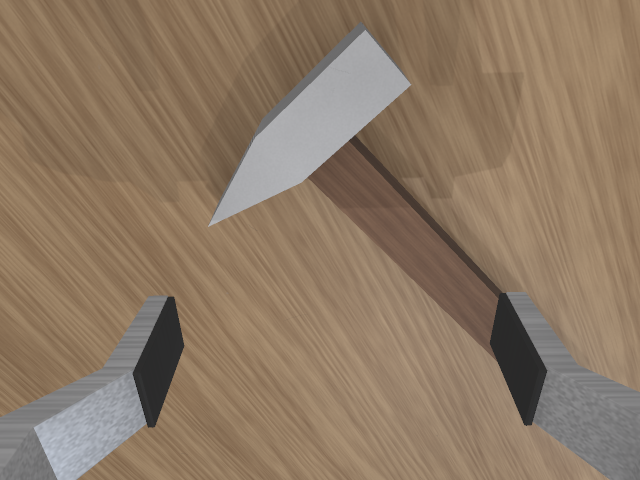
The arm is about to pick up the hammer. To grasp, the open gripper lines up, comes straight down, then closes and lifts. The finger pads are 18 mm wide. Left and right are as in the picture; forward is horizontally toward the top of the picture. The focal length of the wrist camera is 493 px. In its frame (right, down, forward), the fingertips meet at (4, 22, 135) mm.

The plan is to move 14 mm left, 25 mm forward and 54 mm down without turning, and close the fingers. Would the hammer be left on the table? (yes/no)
no

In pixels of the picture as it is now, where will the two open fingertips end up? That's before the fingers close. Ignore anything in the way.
(168, 163) and (417, 159)

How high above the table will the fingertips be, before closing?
6 mm

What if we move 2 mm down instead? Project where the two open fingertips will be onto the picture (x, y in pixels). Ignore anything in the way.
(181, 316) and (491, 313)

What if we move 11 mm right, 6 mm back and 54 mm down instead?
(248, 241) and (478, 239)

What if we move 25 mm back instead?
(191, 386) and (479, 384)

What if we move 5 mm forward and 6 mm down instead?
(183, 294) and (490, 291)
